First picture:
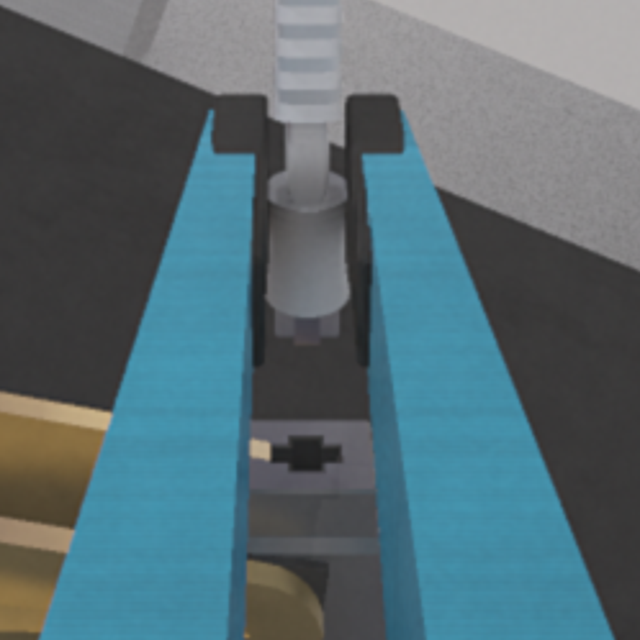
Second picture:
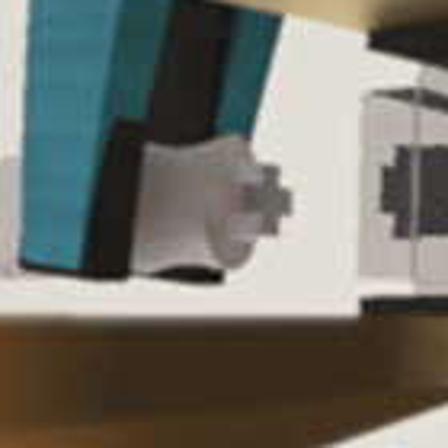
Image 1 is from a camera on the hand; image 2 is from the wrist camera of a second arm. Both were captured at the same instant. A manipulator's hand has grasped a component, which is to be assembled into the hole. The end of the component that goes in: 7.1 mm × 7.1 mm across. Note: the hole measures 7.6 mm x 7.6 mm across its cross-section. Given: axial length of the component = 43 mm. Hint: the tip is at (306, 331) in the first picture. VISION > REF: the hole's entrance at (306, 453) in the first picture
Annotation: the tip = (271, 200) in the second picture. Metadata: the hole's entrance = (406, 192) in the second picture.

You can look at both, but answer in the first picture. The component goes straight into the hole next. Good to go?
Yes. It's lined up and straight, so push it straight in.

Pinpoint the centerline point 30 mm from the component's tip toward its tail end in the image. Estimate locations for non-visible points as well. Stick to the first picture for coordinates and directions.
(307, 76)

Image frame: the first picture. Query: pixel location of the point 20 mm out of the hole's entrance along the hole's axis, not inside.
(306, 295)

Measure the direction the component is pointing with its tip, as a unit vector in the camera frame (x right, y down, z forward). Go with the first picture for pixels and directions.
[0.00, 0.95, 0.30]

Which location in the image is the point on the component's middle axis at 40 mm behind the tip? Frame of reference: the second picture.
(8, 218)

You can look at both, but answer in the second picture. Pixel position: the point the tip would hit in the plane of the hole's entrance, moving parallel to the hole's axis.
(406, 192)

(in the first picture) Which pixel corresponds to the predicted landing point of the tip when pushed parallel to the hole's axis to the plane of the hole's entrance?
(306, 453)
